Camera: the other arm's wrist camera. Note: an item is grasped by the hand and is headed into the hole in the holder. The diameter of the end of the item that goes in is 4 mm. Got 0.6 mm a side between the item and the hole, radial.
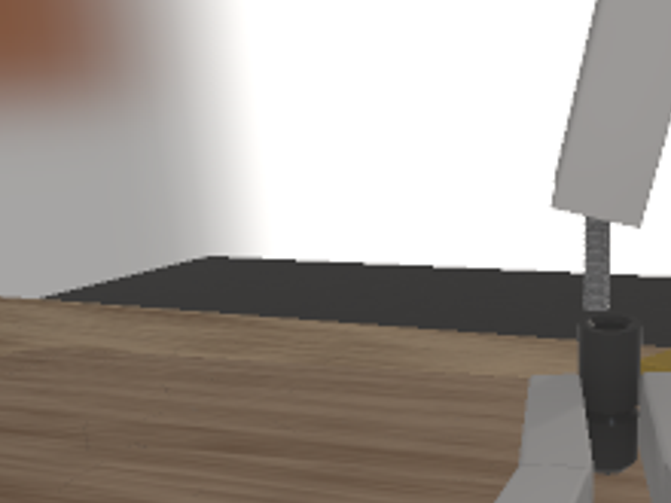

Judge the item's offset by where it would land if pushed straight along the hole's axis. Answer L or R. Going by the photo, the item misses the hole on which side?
L
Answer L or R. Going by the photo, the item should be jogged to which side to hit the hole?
R
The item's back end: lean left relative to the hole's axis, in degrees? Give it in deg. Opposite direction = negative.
0.0
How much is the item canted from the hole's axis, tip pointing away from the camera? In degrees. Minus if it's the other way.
0.0
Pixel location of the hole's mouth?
[610, 322]
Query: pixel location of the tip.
[596, 307]
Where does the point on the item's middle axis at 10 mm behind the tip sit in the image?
[597, 241]
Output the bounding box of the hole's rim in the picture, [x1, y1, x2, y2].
[592, 316, 627, 328]
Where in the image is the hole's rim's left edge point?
[592, 322]
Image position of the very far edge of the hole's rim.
[610, 316]
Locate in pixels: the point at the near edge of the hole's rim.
[610, 328]
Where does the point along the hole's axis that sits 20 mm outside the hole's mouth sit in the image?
[612, 189]
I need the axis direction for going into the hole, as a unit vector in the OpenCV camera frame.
[0.02, 0.91, 0.42]
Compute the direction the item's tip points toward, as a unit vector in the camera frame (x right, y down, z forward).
[0.02, 0.91, 0.42]
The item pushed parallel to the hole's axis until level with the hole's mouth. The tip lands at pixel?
[596, 320]
